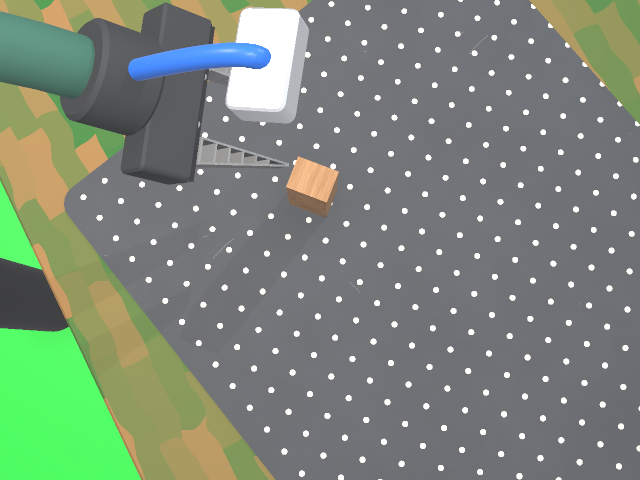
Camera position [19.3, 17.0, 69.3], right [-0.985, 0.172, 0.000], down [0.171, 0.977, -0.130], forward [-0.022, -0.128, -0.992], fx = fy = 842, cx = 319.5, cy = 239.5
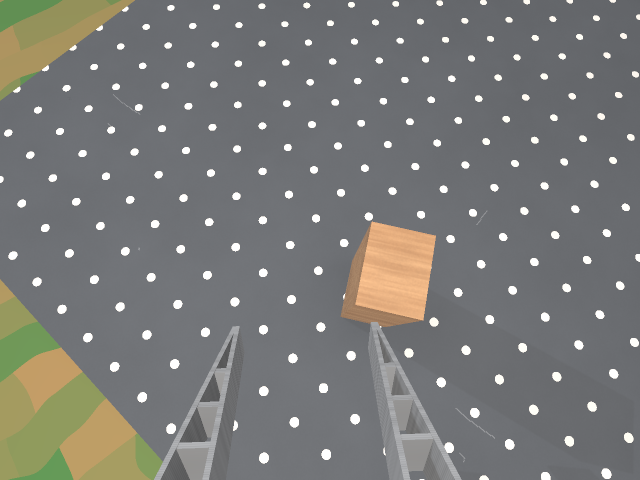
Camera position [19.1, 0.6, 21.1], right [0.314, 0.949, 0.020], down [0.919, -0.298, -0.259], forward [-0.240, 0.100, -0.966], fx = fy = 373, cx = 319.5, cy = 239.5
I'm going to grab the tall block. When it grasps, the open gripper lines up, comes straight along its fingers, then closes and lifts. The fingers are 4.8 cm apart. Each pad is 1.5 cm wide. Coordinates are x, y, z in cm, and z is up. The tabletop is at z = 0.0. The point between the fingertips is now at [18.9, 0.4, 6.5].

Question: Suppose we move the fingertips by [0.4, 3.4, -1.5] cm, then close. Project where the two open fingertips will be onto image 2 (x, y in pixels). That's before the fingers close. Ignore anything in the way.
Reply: [328, 322] and [441, 319]

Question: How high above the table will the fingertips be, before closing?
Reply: 5.0 cm

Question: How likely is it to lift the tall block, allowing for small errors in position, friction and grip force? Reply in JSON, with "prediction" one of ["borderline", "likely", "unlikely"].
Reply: {"prediction": "borderline"}
